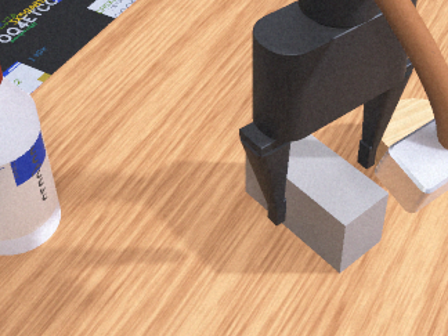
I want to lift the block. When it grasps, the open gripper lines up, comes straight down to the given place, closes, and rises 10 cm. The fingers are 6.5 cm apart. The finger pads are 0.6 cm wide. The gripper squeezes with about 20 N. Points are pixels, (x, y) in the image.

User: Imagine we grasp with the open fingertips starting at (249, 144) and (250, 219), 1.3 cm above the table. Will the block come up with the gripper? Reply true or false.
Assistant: false
